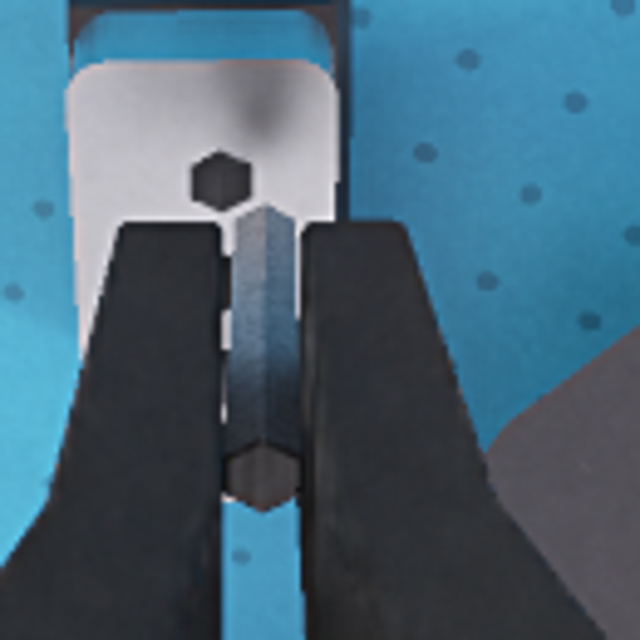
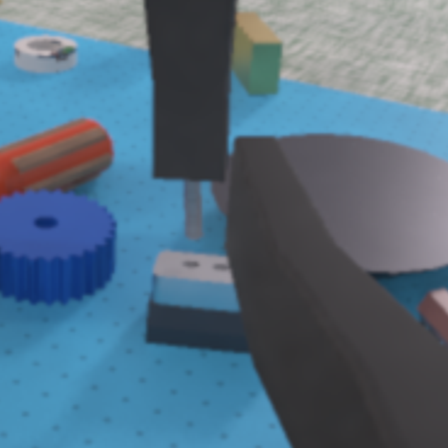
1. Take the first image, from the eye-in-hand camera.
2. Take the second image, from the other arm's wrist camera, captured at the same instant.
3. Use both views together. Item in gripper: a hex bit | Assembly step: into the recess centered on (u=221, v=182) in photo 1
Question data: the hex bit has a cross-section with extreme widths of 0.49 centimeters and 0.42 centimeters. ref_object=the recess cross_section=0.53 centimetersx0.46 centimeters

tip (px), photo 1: (264, 233)
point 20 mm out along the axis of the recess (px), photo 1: (221, 340)
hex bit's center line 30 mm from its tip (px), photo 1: (263, 463)
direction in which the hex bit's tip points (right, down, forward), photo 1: [-0.02, -0.34, 0.94]
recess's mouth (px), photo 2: (190, 264)
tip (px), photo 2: (194, 237)
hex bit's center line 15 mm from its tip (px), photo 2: (192, 186)
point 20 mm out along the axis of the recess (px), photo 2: (196, 197)
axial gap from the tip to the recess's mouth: 7 mm
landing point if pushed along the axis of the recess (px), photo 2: (192, 260)
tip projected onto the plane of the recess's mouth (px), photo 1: (263, 182)

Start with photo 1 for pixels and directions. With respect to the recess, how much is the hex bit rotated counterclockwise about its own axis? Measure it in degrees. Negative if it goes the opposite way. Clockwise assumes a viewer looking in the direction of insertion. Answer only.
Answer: -1

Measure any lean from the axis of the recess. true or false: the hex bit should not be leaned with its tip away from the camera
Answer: true

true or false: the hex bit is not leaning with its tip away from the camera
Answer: false

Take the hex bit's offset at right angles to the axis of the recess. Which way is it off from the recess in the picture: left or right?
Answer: Right

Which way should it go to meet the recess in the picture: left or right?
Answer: Left

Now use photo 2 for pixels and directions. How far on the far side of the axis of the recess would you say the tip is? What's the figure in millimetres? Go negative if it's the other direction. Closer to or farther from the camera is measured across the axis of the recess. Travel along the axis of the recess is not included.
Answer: 3

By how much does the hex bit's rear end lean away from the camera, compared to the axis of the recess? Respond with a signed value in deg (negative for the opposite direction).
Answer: -1
